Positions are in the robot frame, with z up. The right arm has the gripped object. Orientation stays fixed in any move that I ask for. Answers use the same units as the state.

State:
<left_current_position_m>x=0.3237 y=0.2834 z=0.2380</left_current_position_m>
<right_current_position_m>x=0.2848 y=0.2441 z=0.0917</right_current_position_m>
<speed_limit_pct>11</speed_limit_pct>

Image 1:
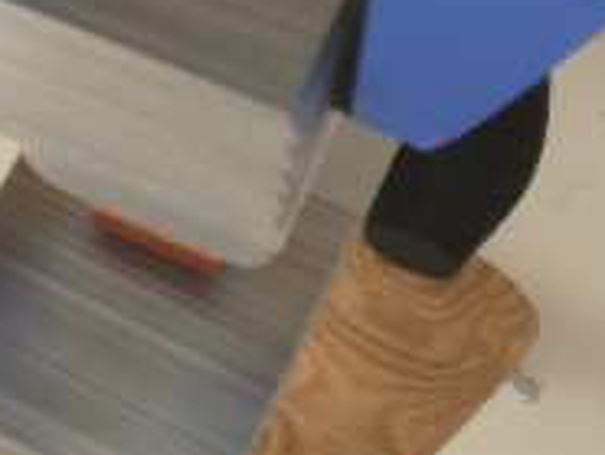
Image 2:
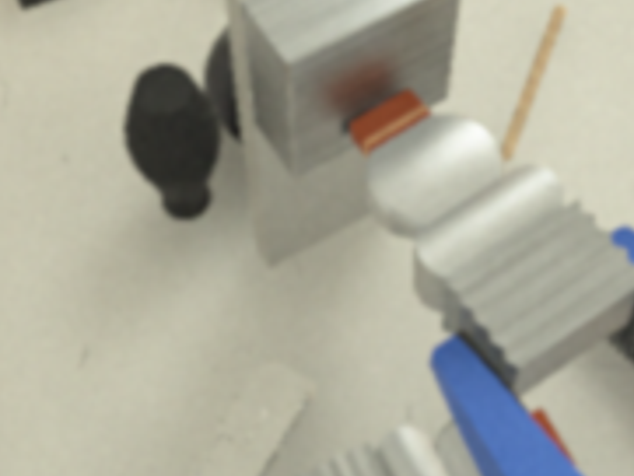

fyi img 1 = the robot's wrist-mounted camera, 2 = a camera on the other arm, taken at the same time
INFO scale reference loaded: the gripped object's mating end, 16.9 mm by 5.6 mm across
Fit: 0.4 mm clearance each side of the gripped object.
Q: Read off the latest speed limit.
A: 11%

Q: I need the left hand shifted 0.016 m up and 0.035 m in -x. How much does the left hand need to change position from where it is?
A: x=-0.0350 y=0.0000 z=0.0160
